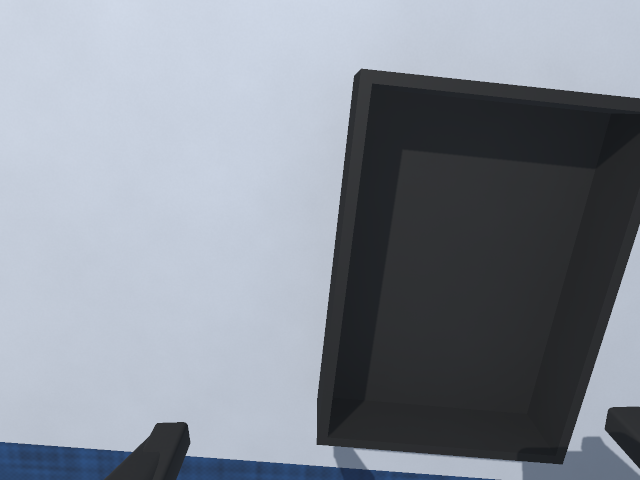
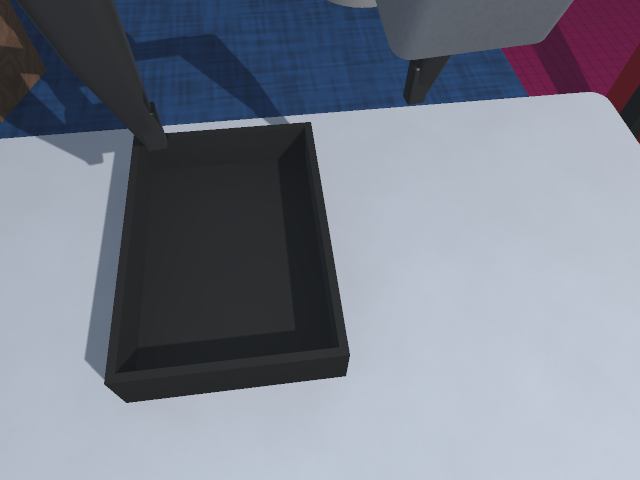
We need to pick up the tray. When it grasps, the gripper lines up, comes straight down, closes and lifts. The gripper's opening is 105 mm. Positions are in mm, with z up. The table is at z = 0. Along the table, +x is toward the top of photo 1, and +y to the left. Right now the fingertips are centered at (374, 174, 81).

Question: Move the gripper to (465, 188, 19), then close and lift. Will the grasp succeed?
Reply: No.

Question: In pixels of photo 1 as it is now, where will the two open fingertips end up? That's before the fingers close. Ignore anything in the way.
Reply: (177, 72) and (495, 58)
